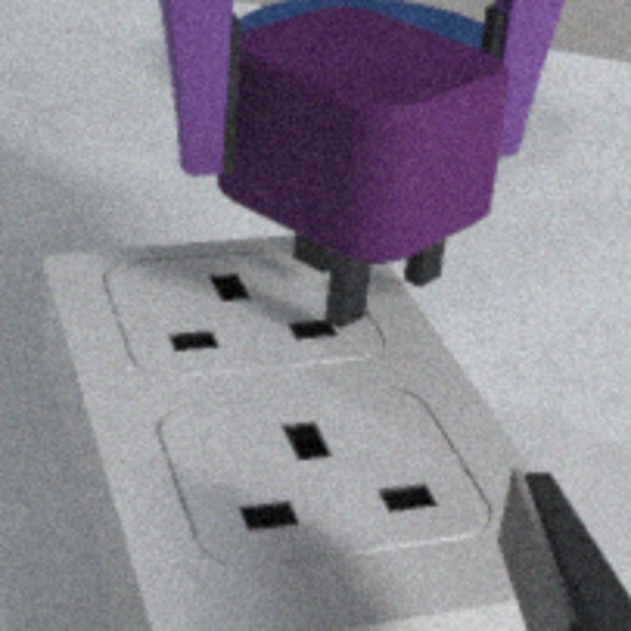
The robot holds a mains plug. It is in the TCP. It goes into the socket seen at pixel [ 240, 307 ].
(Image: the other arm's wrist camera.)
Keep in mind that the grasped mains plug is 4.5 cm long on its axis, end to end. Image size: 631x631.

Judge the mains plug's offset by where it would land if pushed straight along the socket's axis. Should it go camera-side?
Yes.
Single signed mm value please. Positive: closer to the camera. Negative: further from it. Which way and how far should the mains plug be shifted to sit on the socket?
6
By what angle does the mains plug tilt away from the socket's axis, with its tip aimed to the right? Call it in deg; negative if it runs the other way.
0
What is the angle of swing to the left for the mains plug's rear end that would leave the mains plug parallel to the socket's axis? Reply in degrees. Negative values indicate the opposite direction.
0
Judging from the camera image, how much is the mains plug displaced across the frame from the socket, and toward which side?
19 mm toward the right
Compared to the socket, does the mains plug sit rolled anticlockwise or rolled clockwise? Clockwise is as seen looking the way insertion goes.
anticlockwise
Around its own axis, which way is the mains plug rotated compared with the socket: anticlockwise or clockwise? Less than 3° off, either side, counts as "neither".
anticlockwise
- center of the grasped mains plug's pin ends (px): (345, 279)
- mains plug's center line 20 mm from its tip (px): (355, 182)
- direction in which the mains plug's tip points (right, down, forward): [-0.02, 0.87, 0.50]
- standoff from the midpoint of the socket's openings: 4 mm
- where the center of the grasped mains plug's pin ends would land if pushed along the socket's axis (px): (343, 299)
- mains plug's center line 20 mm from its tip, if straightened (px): (355, 182)
